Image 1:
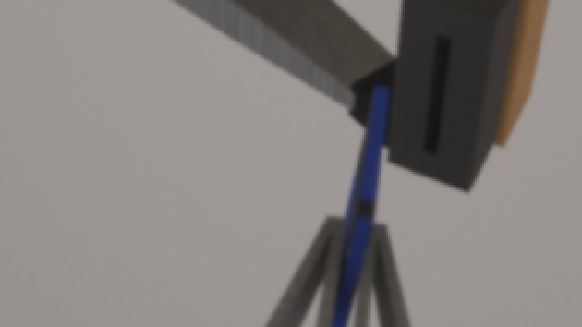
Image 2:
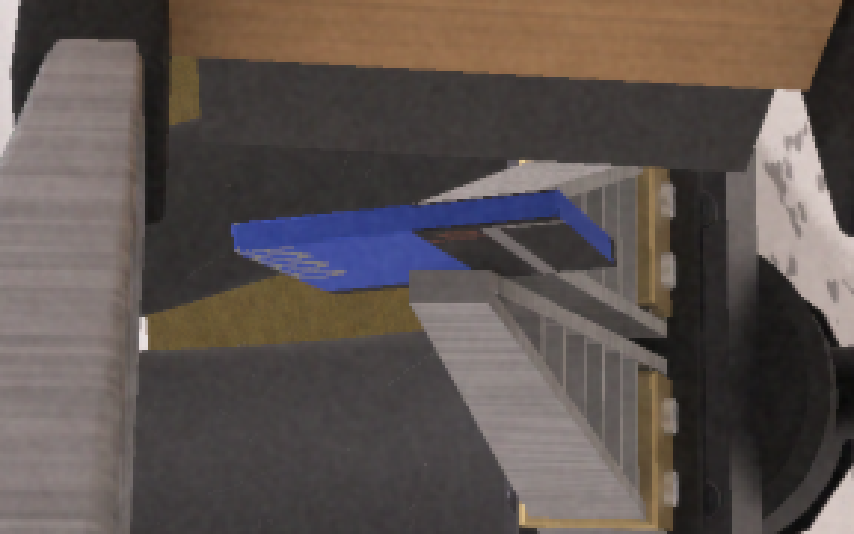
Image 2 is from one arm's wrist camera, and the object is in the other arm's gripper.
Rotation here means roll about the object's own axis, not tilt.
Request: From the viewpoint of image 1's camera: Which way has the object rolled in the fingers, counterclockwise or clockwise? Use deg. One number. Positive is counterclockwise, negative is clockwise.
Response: -5
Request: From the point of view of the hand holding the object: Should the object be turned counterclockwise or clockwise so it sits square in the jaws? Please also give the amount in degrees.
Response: Counterclockwise, 5°
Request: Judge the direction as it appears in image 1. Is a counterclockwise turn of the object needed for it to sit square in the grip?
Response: Yes
